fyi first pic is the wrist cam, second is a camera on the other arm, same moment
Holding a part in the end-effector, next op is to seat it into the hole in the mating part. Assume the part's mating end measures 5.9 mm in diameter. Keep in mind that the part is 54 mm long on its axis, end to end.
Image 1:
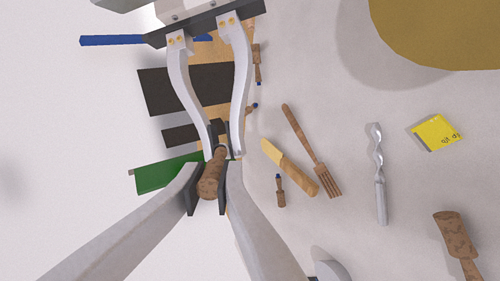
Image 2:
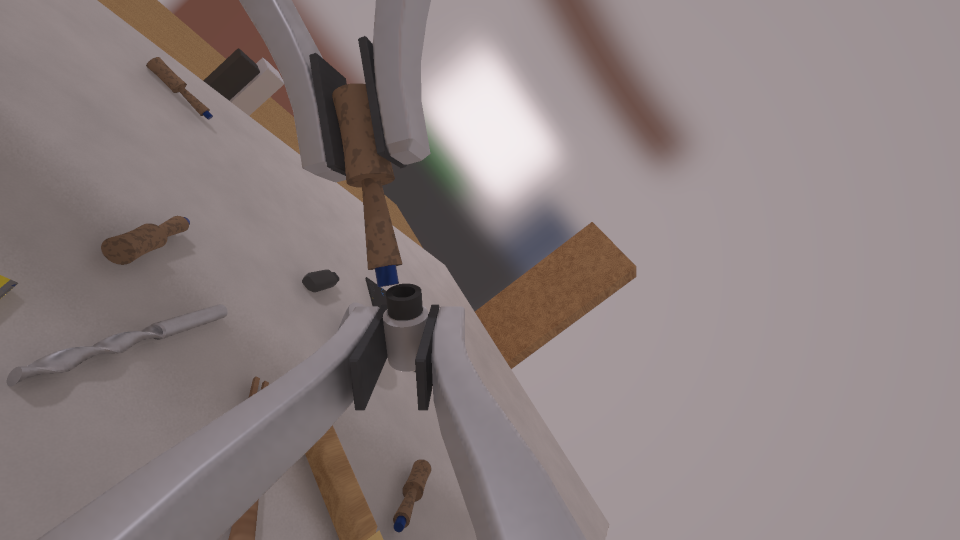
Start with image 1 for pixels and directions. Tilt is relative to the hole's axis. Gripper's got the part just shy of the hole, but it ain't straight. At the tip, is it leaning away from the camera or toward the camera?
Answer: Away

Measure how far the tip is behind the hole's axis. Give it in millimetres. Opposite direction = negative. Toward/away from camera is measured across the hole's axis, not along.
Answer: -4.3

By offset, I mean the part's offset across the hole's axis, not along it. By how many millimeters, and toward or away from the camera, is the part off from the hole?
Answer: 4.3 mm toward the camera.

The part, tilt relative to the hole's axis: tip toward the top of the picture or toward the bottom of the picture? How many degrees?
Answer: up, 22 deg

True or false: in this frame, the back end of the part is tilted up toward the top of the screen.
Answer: False

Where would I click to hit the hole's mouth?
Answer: (217, 150)

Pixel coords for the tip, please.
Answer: (222, 150)

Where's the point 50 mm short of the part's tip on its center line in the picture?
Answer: (210, 184)

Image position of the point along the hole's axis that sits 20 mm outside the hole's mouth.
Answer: (205, 148)

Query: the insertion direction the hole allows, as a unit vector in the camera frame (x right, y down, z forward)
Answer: [0.26, 0.11, 0.96]

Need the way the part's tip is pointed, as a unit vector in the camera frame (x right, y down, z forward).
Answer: [-0.01, -0.32, 0.95]

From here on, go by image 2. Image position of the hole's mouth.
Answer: (403, 291)

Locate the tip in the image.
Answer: (388, 285)

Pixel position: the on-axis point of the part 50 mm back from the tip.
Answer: (359, 111)

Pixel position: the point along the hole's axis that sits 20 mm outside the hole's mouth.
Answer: (397, 223)

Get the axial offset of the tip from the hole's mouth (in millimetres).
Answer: 1.5 mm

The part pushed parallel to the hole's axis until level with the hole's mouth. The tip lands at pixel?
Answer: (389, 290)

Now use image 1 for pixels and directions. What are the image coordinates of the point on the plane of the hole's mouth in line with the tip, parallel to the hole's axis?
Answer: (222, 150)

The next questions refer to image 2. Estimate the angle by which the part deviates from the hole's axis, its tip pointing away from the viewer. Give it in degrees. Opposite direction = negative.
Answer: -29

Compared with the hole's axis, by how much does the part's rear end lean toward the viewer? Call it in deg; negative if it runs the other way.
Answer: -29

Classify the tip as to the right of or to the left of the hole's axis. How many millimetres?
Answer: left, 3.9 mm
